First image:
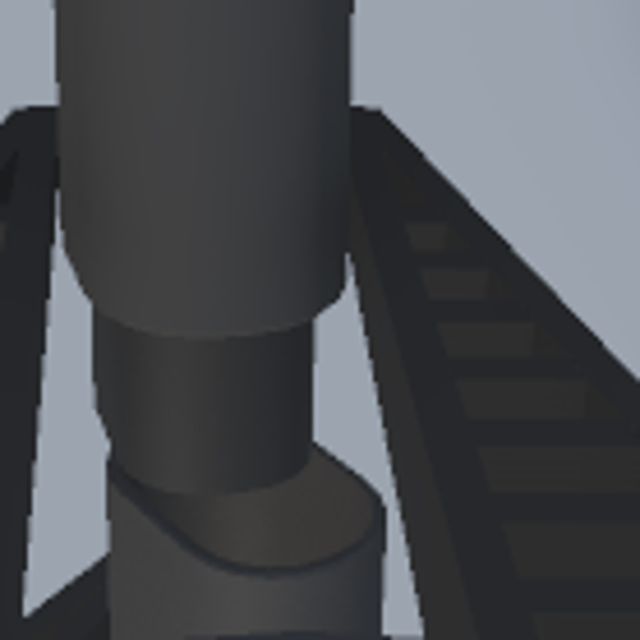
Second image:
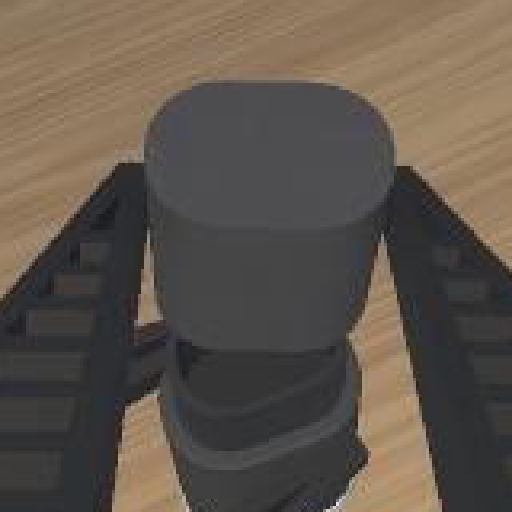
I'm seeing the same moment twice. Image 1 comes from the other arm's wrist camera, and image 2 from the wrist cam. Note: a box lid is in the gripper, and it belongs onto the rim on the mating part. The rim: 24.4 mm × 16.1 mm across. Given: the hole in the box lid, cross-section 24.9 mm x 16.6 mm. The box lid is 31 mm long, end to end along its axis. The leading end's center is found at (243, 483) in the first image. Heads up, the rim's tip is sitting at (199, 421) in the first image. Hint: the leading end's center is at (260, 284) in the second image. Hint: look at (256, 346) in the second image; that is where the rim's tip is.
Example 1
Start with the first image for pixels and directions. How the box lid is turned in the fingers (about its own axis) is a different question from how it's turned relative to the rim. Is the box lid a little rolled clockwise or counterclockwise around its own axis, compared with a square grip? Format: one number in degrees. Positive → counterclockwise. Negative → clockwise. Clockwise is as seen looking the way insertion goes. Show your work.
Across its leading end, its midline runs from (152, 519) to (329, 449)
Square in the fingers, that would run from (152, 519) to (329, 449)
So it's rolled about 0°
Answer: 0
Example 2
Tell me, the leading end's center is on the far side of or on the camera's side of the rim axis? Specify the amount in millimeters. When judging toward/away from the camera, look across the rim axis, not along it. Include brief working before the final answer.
The first image: leading end at (243, 483), rim at (199, 421)
The second image: leading end at (260, 284), rim at (256, 346)
Let g be the gap along the axis, d the offset away from the first image's camera, and s the offset to the right in the first image
s ≈ 3.7 mm
In the first image it looks 5.3 mm out along the axis: 0.88 g - 0.47 d + 0.01 s = 5.3
In the second image it looks 1.3 mm across the axis (right is positive): 0.86 d - 0.5 s = 1.3
Solving: g = 7.9 mm, d = 3.7 mm
Answer: Far side, 3.7 mm
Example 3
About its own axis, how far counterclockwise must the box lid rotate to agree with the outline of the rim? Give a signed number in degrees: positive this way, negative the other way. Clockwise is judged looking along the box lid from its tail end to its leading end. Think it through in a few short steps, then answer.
Across its leading end, its midline runs from (152, 519) to (329, 449)
Matched to the rim, that would run from (136, 497) to (347, 469)
So it's rolled about 21° clockwise
Answer: 21
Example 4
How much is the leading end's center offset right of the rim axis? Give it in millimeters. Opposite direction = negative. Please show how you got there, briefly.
Leading end at (243, 483), rim at (199, 421)
Gap along the axis ≈ 7.9 mm
Pushed straight on, it lands at (243, 401)
Its miss has a component of 44.2 px right
Scale that way ≈ 11.82 px/mm
Offset = 44.2 / 11.82 = 3.7 mm
Answer: 3.7
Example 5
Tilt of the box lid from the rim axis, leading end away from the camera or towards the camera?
Towards
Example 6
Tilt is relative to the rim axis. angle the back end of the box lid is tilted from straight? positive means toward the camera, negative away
-4°
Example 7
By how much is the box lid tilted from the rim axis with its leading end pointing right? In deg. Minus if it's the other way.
0
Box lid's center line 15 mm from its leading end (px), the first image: (241, 622)
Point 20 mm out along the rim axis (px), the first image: (200, 625)
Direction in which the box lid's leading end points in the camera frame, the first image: [-0.01, -0.91, -0.42]
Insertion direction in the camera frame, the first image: [-0.01, -0.94, -0.35]
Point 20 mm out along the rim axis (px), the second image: (250, 281)
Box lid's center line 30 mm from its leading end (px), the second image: (269, 157)
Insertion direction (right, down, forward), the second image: [0.03, 0.49, 0.87]
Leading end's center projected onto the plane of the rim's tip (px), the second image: (262, 309)
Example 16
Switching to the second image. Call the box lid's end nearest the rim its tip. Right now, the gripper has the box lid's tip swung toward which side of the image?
Left
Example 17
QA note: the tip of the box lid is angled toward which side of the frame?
Left
